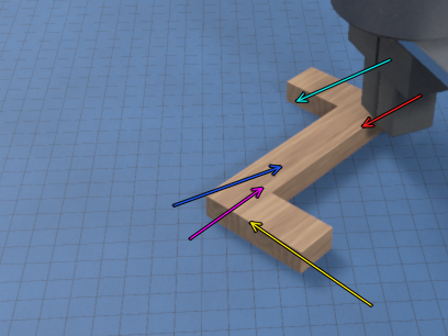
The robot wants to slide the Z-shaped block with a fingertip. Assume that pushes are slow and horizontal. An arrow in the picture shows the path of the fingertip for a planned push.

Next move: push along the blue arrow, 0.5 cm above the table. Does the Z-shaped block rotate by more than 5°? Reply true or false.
true
